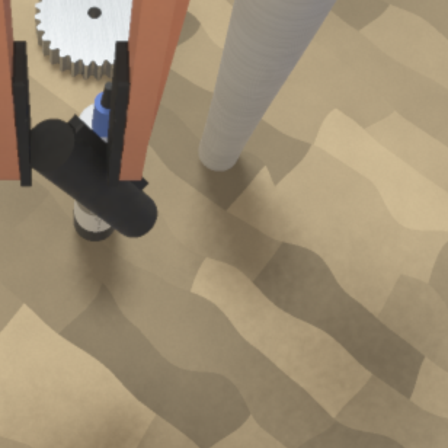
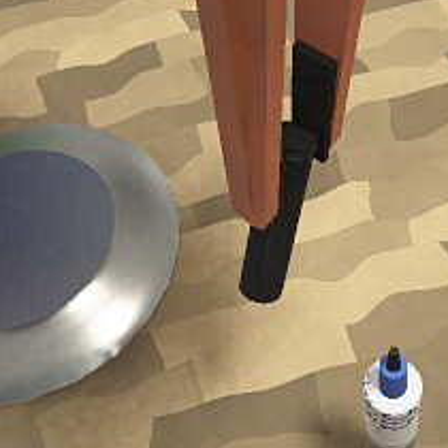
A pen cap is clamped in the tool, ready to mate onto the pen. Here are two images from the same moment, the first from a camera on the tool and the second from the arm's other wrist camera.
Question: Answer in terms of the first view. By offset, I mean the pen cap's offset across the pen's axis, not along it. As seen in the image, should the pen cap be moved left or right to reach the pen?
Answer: Left
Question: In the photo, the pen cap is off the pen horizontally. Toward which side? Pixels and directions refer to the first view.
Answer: The right side
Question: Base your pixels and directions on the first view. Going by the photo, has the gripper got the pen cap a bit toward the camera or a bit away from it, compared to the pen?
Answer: A bit toward the camera, 33.2 mm.
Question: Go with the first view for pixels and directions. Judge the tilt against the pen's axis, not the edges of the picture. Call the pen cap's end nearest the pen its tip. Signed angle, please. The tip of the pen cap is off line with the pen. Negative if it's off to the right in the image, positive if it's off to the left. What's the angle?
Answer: -25.2°
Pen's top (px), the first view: (109, 85)
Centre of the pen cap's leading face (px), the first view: (136, 215)
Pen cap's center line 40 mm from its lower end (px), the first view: (60, 154)
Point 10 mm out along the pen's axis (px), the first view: (111, 66)
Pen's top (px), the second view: (394, 350)
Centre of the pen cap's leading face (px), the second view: (260, 288)
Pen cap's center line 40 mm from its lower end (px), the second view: (288, 154)
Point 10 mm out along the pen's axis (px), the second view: (394, 334)
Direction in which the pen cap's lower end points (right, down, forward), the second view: [-0.16, 0.80, 0.58]
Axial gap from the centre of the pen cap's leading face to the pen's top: 2.3 mm
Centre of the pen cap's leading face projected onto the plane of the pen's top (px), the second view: (261, 292)
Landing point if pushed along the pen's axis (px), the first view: (135, 219)
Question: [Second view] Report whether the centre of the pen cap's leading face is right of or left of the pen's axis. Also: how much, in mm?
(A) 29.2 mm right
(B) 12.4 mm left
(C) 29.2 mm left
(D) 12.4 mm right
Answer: C
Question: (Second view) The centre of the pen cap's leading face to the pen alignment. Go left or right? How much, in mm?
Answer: Right, 29.2 mm
